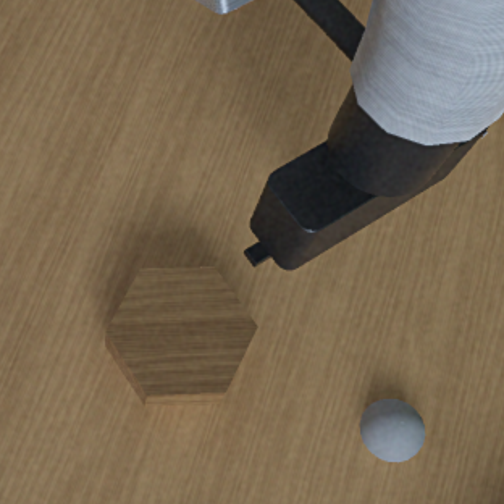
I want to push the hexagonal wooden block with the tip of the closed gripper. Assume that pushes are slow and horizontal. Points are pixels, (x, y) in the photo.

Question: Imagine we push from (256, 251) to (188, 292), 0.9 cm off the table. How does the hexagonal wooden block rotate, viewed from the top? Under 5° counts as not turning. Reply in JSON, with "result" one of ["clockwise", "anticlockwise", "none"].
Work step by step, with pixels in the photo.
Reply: In the photo, it goes mostly left.
The center of mass is at (179, 336).
The push's line passes above the center of mass.
Pushing left, above the center of mass, turns it counterclockwise.
Answer: {"result": "anticlockwise"}
